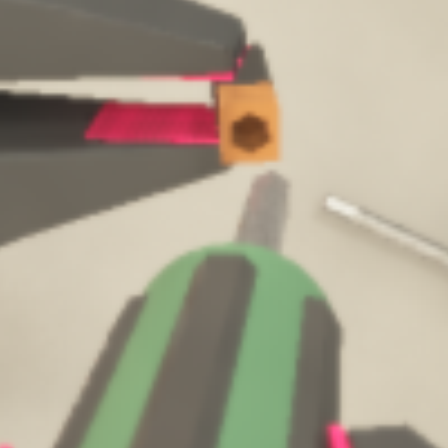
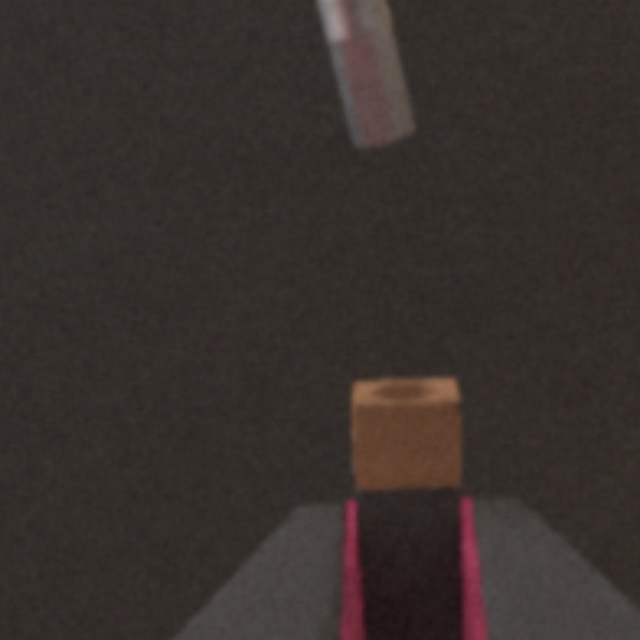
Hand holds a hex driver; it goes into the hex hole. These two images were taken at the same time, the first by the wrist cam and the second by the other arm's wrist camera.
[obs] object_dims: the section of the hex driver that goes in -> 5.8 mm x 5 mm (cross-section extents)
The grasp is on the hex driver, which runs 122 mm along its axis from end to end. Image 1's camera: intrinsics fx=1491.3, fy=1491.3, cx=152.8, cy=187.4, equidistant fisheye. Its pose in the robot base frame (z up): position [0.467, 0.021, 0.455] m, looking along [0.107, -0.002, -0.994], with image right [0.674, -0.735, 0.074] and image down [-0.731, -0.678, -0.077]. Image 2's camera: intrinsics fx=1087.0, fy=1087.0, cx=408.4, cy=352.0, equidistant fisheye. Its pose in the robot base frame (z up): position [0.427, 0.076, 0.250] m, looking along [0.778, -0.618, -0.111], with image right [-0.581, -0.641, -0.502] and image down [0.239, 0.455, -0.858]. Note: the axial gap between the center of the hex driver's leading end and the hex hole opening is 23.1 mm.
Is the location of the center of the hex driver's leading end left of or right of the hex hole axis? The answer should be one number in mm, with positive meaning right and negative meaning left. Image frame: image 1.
1.1
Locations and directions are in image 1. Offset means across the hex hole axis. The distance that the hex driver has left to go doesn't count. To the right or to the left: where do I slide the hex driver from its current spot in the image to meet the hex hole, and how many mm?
To the left, 1.1 mm
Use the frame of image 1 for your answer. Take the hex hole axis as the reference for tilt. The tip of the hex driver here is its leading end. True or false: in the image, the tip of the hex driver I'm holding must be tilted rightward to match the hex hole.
False
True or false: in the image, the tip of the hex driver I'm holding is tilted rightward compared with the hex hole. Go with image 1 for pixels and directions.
True
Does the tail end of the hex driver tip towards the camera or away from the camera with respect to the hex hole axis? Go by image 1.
towards
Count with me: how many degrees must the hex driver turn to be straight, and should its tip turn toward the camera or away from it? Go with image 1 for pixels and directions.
12.4 degrees, toward the camera.
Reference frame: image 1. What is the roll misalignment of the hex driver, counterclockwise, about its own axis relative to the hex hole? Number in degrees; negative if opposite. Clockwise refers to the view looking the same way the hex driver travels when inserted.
-8.7
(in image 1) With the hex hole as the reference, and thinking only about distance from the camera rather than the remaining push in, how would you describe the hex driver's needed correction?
Further from the camera
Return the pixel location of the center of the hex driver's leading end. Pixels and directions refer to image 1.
(270, 190)
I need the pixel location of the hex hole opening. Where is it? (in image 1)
(250, 133)
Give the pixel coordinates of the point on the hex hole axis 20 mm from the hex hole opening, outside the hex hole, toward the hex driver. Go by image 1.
(262, 188)
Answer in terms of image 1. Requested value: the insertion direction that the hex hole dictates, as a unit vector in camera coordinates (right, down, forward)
[-0.02, -0.41, 0.91]
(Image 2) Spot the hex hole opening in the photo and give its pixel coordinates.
(405, 391)
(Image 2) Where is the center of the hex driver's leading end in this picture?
(385, 141)
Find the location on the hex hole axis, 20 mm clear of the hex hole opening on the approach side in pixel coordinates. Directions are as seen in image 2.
(397, 174)
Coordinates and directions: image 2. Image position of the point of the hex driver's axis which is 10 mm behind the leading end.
(359, 33)
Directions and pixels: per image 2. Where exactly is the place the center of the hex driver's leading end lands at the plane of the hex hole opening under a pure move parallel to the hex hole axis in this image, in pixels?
(394, 389)
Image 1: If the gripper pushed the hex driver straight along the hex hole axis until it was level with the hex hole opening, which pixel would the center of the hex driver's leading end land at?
(256, 126)
